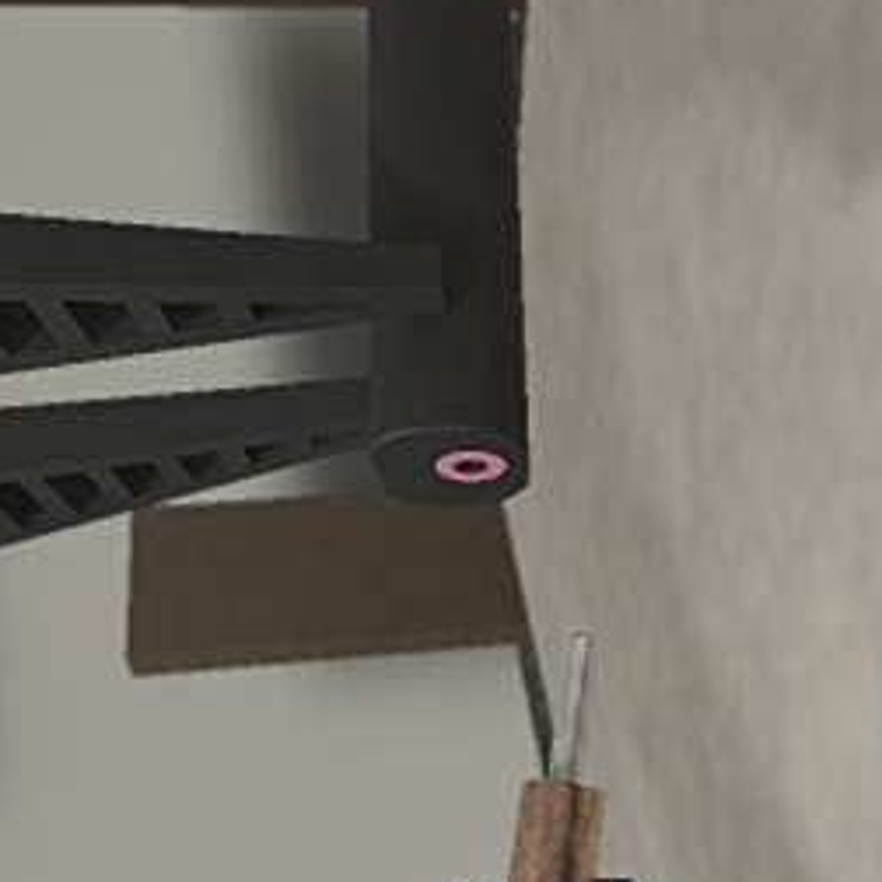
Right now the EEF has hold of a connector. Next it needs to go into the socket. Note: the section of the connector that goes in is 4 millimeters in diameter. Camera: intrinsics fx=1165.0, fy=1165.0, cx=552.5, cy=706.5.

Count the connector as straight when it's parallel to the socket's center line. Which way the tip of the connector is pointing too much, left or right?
It points too much to the right.
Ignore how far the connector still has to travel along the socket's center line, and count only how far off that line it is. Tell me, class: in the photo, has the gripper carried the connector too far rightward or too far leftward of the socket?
It has carried it too far rightward.
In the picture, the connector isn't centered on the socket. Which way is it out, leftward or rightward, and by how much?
Rightward, 12.9 mm
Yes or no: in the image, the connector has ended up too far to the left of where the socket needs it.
No
